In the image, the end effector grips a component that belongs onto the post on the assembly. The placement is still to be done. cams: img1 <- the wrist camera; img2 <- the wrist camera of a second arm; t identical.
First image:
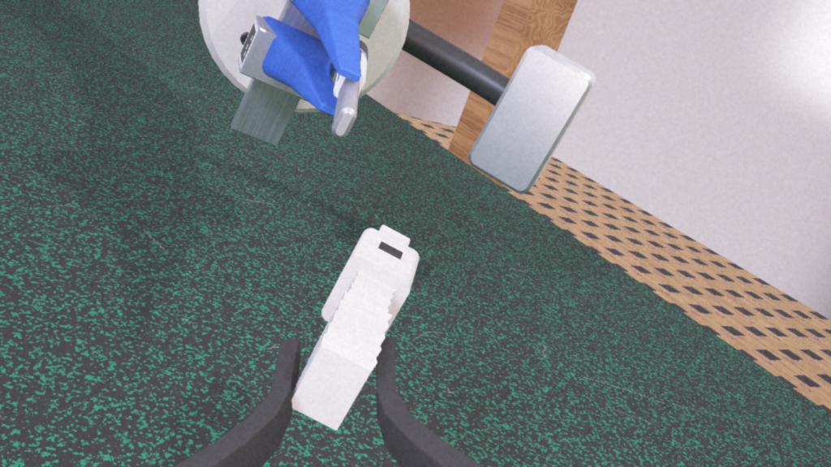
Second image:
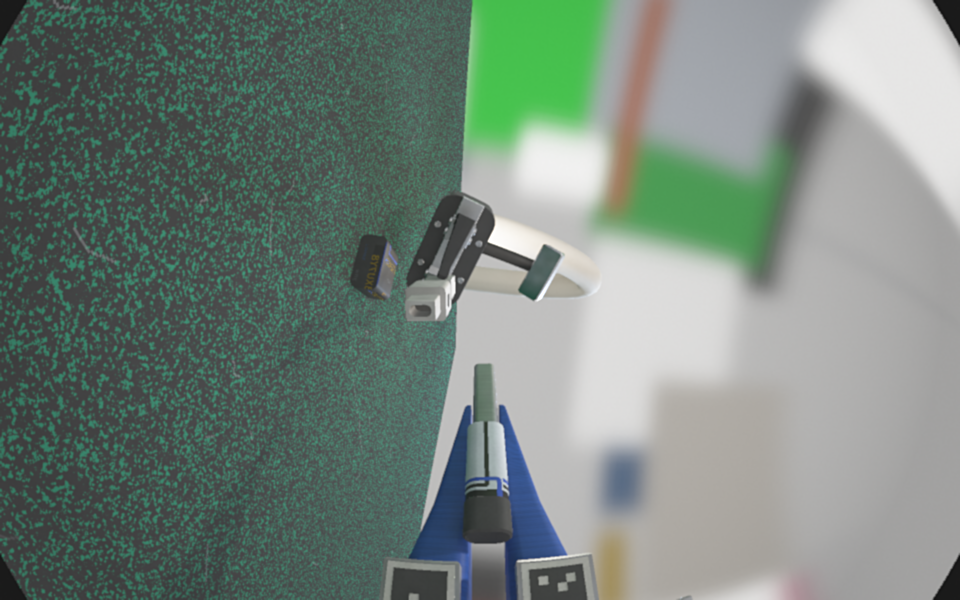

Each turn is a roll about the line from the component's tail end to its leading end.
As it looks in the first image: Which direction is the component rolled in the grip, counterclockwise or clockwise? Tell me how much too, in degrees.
clockwise, 27.1°
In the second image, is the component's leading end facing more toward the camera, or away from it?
toward
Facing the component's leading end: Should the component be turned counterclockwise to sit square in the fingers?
no
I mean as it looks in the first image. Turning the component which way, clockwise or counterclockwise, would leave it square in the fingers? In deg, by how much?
counterclockwise, 27.1°
